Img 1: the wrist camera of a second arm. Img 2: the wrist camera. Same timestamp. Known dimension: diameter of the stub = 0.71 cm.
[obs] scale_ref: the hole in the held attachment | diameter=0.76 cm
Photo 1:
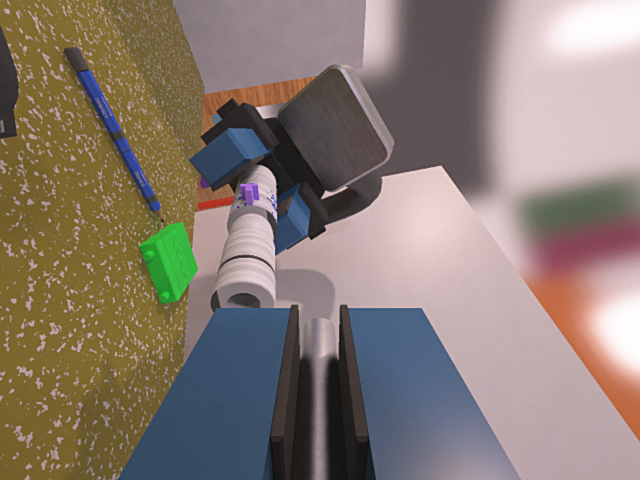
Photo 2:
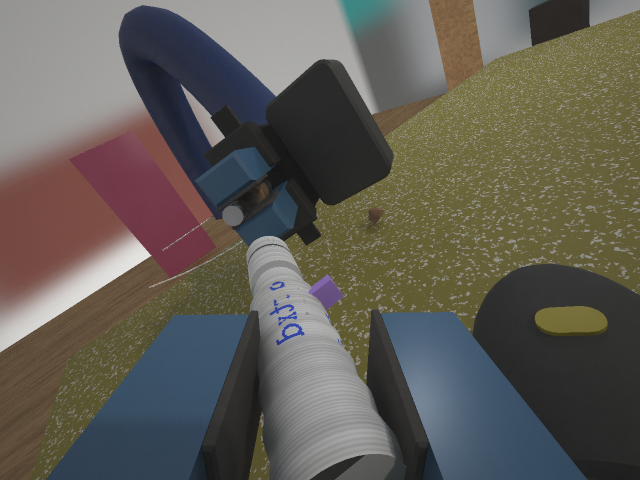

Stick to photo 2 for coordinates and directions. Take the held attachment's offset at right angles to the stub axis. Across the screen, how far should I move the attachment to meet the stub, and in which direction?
12 mm to the left

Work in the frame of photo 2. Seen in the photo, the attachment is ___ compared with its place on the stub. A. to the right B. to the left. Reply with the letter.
A

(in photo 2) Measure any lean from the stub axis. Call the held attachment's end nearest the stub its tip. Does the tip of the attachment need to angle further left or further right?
Further right

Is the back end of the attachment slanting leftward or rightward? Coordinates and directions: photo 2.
It slants rightward.

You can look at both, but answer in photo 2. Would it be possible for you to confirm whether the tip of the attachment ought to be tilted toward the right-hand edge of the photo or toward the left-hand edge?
It ought to be tilted toward the right-hand edge.

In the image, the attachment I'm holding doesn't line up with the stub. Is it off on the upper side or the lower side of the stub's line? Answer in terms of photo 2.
lower

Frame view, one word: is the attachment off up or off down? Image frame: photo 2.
down
